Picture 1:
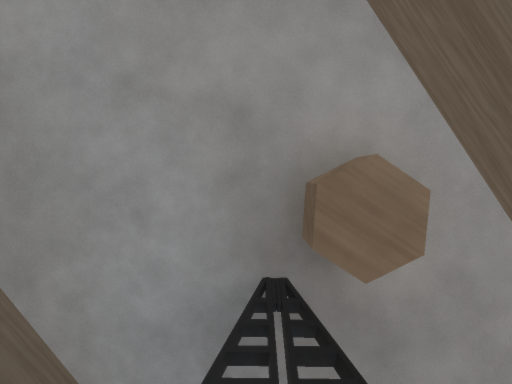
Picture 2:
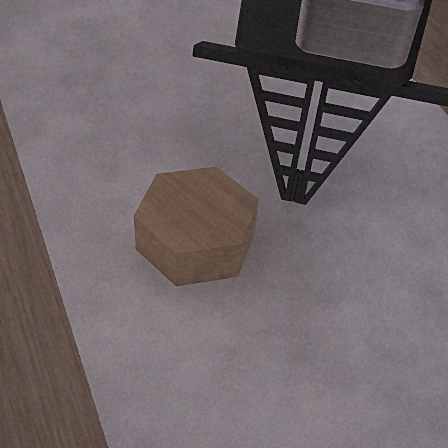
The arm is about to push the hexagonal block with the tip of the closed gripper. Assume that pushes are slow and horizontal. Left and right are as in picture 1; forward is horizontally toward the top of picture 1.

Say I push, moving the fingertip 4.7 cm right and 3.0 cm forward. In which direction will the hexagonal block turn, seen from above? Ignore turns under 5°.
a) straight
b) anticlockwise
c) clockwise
b

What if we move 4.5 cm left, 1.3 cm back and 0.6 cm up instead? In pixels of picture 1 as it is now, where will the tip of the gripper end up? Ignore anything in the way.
[190, 311]

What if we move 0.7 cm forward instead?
[274, 270]

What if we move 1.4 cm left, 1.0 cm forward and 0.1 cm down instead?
[249, 263]

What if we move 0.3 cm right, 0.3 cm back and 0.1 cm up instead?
[280, 287]
